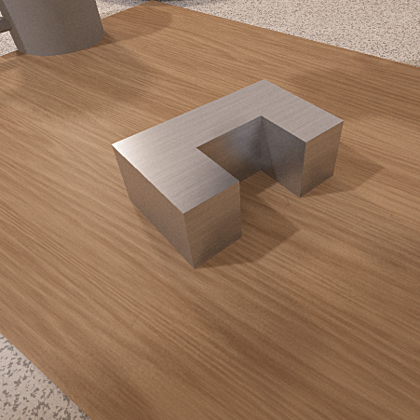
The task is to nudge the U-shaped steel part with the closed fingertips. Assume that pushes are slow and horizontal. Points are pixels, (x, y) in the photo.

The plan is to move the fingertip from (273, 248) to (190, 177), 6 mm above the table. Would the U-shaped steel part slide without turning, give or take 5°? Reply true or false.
false
